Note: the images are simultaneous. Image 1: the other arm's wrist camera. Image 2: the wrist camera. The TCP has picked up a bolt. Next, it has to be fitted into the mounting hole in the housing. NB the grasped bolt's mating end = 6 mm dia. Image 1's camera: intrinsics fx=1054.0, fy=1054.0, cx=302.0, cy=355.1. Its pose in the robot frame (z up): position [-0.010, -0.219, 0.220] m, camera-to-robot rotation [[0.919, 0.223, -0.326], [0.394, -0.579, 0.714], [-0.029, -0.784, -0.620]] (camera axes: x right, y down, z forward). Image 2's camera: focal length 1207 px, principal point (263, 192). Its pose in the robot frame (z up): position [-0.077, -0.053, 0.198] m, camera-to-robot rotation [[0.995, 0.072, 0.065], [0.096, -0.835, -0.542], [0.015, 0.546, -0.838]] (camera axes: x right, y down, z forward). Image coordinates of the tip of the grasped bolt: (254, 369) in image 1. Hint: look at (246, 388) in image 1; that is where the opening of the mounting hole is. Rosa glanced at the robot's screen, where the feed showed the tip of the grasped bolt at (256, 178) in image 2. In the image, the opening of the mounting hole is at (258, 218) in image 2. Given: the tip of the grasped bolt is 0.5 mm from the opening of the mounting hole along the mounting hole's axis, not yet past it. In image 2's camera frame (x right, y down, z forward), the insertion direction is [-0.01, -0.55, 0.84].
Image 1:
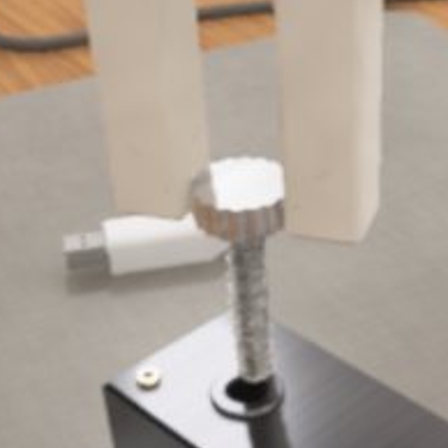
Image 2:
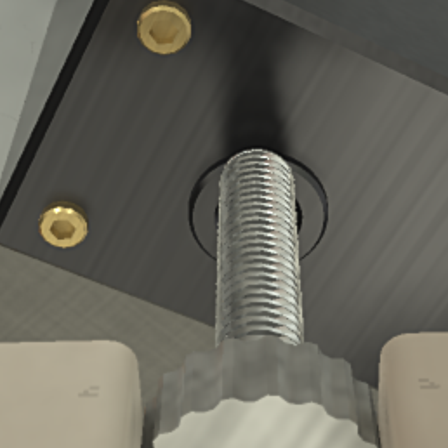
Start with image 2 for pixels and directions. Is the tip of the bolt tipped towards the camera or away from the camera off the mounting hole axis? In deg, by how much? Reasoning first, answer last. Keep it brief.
If it were straight, the bolt would be seen about 32° from end-on
It's seen about 32° from end-on
Its back end leans 32 - 32 = 0°
Answer: 0 degrees

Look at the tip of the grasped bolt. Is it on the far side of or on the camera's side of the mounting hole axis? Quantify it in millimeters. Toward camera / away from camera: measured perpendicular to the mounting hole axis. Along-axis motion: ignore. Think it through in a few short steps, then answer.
Image 2: tip at (256, 178), mounting hole at (258, 218)
Image 1: tip at (254, 369), mounting hole at (246, 388)
Let g be the gap along the axis, d the offset away from image 2's camera, and s the offset to the right in image 2
s ≈ -0.1 mm
In image 2 it looks -3.2 mm out along the axis: 0.56 g + 0.83 d = -3.2
In image 1 it looks 2.9 mm out along the axis: 0.77 g - 0.59 d - 0.24 s = 2.9
Solving: g = 0.5 mm, d = -4.2 mm
Answer: 4.2 mm to the camera's side

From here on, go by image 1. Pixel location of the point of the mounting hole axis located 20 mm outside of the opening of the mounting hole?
(237, 282)

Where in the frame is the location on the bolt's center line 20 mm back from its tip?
(247, 263)

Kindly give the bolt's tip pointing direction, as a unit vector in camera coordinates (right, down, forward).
[0.03, 0.78, 0.62]

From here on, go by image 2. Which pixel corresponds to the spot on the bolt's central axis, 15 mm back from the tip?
(258, 293)

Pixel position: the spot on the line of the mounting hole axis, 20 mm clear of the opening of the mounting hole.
(261, 382)

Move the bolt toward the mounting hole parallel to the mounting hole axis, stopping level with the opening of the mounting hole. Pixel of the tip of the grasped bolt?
(256, 175)

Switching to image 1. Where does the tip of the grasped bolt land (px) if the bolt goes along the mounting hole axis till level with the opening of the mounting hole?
(255, 372)
